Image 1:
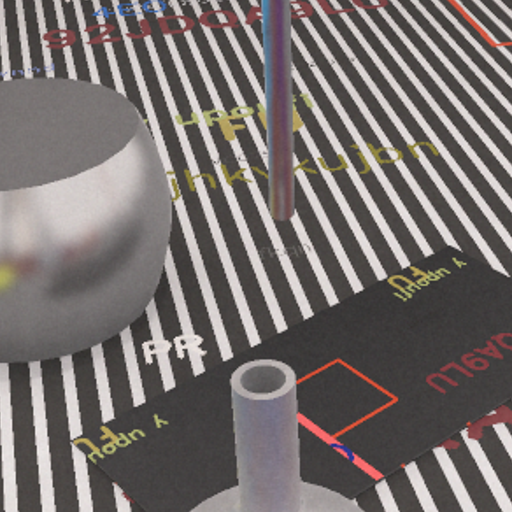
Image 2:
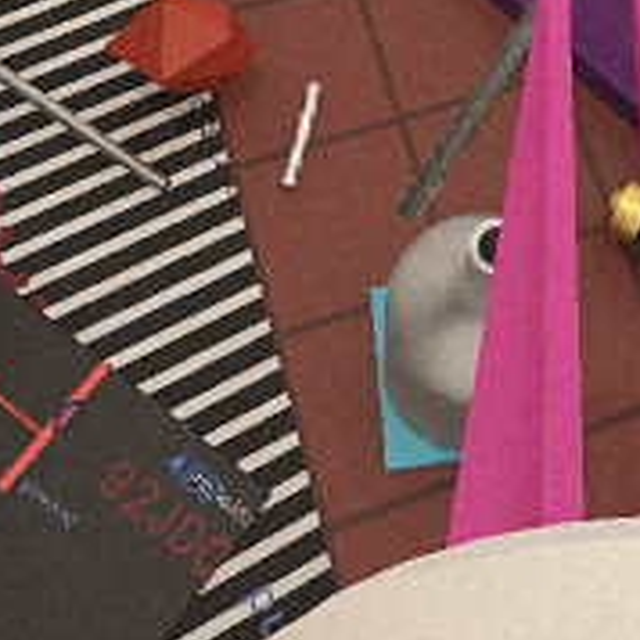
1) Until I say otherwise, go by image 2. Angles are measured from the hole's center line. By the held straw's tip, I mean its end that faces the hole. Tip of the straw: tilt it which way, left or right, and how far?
13° to the right
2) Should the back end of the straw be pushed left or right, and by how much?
Left, 13°
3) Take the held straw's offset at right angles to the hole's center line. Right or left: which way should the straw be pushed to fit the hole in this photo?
It should be pushed to the right.
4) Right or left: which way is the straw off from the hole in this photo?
It's off to the left.
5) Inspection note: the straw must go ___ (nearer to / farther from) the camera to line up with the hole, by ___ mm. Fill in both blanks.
Farther from, 4 mm
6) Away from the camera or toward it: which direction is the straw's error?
Toward the camera.
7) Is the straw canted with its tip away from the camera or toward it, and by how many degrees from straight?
Tip toward the camera, 7°
